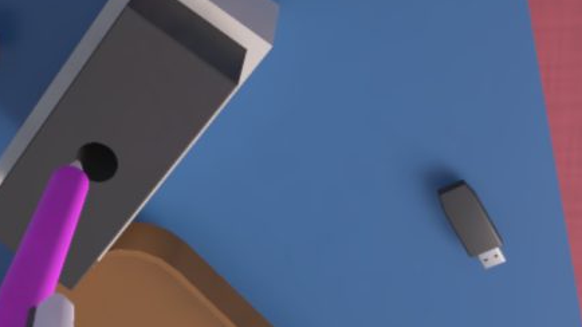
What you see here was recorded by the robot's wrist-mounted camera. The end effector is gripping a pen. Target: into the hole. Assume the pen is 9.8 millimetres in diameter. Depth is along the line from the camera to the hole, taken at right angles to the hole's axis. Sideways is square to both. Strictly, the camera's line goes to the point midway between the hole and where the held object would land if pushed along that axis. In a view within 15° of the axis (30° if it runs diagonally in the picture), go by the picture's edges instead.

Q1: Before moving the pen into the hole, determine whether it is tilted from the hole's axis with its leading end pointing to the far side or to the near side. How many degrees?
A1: 9° to the far side

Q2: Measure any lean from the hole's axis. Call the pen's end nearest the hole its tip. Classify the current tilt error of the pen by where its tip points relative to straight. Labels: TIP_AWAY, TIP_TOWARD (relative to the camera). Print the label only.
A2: TIP_AWAY

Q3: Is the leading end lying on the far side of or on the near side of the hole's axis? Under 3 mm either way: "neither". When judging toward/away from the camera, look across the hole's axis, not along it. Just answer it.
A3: neither

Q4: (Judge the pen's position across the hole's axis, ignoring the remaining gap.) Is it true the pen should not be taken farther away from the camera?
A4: No
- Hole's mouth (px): [96, 162]
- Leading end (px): [77, 162]
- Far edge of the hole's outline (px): [87, 179]
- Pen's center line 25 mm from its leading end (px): [64, 194]
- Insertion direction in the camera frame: [0.20, -0.38, 0.90]
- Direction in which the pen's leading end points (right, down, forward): [0.08, -0.27, 0.96]
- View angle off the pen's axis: 20°
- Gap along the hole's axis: 8.1 mm
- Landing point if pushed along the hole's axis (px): [85, 149]
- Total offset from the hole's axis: 4.9 mm
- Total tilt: 10°
